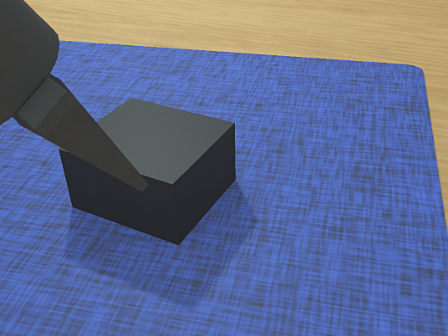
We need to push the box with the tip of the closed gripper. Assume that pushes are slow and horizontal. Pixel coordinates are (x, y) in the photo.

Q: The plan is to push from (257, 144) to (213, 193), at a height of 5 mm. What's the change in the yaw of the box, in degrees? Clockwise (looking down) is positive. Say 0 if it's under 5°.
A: 44
